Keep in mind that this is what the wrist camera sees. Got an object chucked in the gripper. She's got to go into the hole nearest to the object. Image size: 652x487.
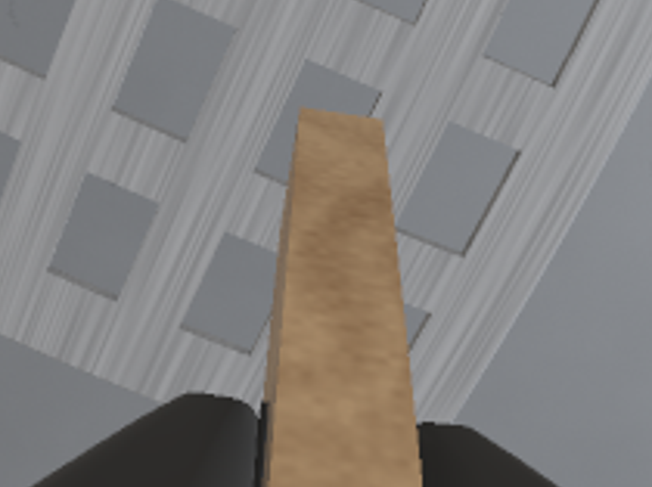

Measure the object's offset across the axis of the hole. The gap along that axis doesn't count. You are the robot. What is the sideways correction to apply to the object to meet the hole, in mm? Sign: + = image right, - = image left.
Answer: -1.8 mm

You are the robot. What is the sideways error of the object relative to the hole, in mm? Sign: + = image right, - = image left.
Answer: +1.8 mm

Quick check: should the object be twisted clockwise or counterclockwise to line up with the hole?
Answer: clockwise

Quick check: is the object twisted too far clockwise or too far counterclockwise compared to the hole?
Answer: counterclockwise

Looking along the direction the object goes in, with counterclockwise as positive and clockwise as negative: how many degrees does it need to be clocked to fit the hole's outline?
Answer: -15°

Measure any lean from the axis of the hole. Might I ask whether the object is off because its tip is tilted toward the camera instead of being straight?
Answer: Yes

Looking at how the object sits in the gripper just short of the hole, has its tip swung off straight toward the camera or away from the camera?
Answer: Its tip has swung 5° toward the camera.
